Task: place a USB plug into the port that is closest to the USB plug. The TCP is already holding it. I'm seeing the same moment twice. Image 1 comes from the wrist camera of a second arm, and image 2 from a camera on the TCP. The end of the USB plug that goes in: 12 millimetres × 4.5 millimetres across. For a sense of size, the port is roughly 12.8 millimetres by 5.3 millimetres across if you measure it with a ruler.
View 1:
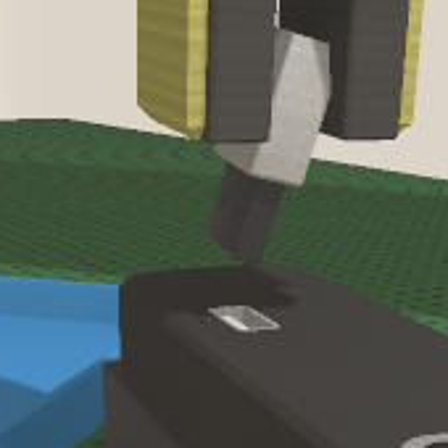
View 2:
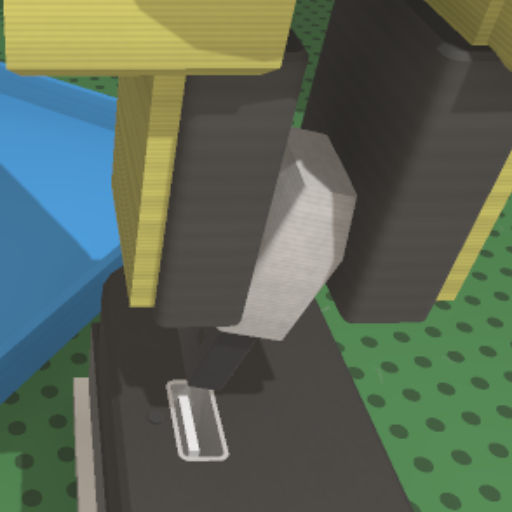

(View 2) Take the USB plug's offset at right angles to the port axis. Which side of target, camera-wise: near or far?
Far.
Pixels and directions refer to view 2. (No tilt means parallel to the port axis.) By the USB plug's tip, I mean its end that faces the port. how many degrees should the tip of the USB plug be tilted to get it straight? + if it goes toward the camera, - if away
+3°
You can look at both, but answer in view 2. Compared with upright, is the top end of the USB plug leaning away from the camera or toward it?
toward
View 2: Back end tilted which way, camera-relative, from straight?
Toward the camera.
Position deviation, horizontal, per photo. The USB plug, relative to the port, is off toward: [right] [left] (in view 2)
Left
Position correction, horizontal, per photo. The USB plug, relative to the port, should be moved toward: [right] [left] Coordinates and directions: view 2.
Right
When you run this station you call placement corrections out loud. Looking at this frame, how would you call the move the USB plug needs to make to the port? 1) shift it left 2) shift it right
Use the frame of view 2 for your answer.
2
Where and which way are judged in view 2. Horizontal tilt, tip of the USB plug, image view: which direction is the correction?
Right
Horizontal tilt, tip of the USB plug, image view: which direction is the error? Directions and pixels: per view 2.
Left
